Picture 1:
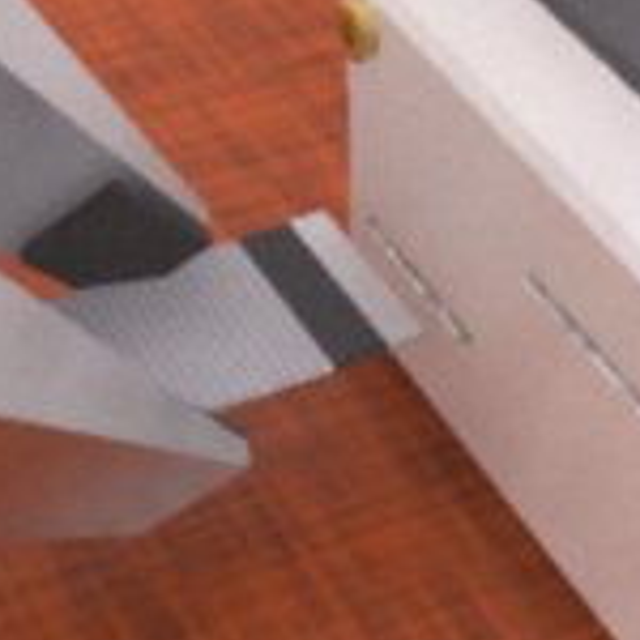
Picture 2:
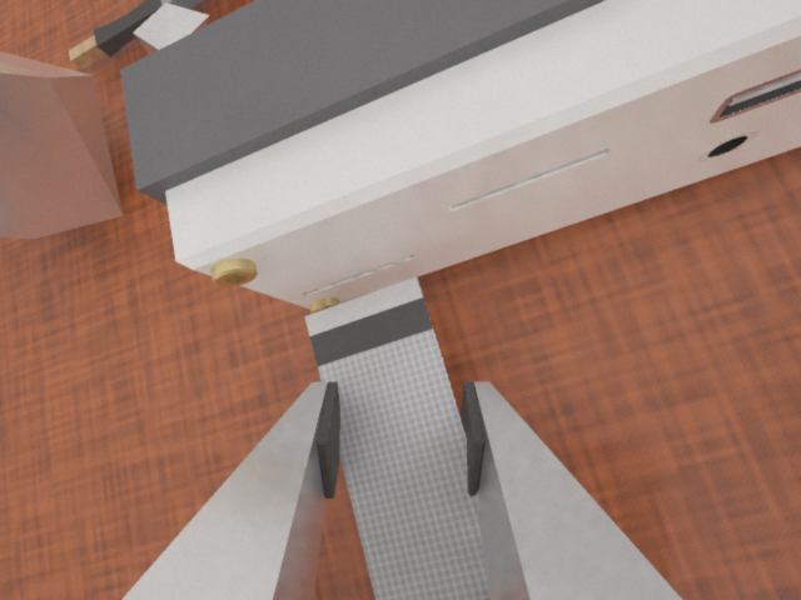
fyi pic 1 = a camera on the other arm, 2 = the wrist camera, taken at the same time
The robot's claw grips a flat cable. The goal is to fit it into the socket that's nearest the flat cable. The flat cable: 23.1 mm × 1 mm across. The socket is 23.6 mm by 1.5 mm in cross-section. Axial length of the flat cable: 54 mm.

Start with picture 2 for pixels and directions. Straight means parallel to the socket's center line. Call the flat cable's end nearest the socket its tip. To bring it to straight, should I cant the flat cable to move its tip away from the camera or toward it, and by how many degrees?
Tip away from the camera, 2°
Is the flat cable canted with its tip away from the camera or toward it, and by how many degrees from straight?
Tip toward the camera, 2°
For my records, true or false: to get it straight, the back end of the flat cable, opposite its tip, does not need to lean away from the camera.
True
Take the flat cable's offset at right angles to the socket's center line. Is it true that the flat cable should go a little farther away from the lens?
Yes
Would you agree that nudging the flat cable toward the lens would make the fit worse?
Yes
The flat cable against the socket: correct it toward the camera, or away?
away
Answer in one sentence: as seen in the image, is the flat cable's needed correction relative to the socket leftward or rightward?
Its needed correction is rightward.
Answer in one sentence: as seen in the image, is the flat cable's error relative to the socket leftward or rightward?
Its error is leftward.
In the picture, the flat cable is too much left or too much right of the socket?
Too much left
